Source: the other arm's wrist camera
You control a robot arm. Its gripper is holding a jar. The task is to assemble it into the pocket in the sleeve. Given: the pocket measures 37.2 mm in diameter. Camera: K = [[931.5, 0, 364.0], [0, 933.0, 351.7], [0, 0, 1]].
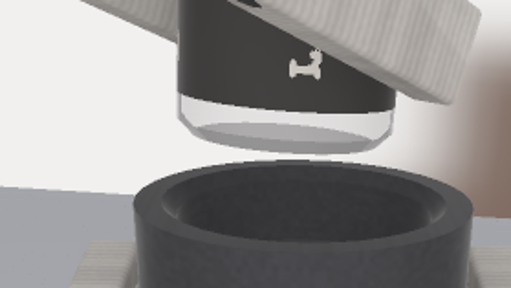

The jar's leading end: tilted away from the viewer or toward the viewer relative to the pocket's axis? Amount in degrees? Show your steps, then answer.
If it were straight, the jar would be seen about 78° from end-on
It's seen about 81° from end-on
Its tail end leans 81 - 78 = 3° away from the viewer, so its leading end points toward the viewer
Answer: toward, 3°
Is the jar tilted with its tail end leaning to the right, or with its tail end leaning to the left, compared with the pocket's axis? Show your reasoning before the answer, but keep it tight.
Leading end at (285,137)
10 mm back along its center line: (288,65)
If it were straight, that would be at (285,65)
The difference has a component of 3.7 px to the right
At about 7.16 px/mm, that's 3.7 / 7.16 = 0.5 mm
Its tail end leans asin(0.5 / 10) = 3° that way, so its leading end points to the left
Answer: right
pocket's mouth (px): (305,198)
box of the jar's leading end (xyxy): [191, 122, 377, 154]
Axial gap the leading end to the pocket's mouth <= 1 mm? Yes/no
no
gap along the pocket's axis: 8.2 mm
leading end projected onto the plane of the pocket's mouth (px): (285,192)
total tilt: 4°
